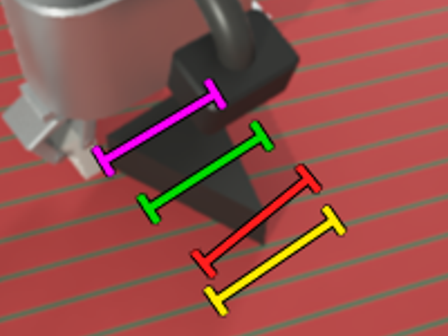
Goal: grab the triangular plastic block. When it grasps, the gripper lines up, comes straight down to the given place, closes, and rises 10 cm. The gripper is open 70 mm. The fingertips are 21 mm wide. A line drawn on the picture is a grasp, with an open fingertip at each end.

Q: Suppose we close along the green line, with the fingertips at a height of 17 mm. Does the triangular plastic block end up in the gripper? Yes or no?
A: Yes
